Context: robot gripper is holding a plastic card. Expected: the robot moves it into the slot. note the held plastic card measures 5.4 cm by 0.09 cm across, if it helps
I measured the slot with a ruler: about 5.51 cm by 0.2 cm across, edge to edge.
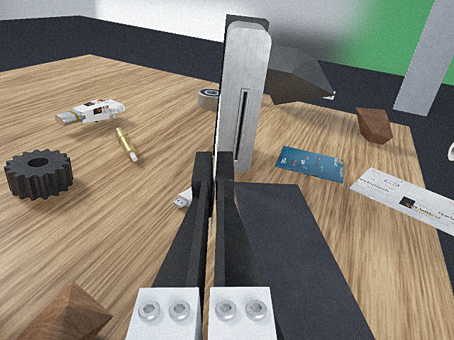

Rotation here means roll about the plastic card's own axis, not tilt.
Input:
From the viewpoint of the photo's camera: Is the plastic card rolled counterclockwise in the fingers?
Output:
no
